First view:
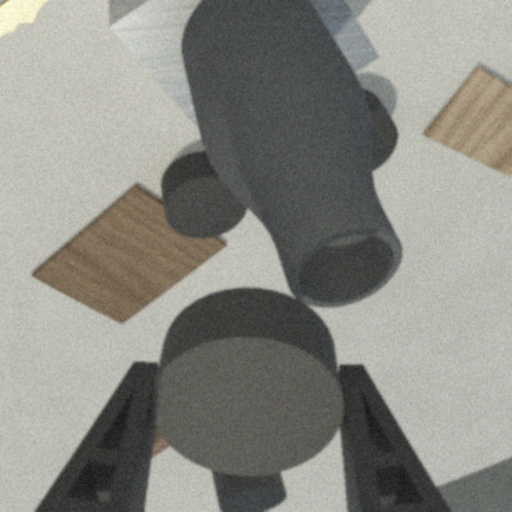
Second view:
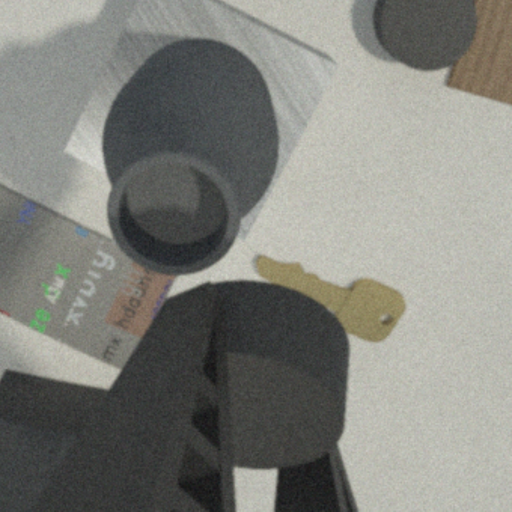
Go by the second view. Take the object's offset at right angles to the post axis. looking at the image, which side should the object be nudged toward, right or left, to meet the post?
left
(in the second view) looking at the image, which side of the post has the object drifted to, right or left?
right
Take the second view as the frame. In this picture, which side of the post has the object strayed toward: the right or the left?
It has strayed toward the right.
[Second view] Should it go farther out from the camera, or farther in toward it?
Farther in toward the camera, 14.4 mm.
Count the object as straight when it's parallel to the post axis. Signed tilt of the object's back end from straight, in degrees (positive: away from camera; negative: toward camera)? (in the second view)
+21°
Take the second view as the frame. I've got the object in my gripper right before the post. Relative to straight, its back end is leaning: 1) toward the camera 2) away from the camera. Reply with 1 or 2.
2
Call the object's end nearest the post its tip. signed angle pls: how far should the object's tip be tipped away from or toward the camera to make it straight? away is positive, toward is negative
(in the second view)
+21°
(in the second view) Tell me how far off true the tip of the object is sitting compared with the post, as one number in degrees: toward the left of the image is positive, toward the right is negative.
-8°
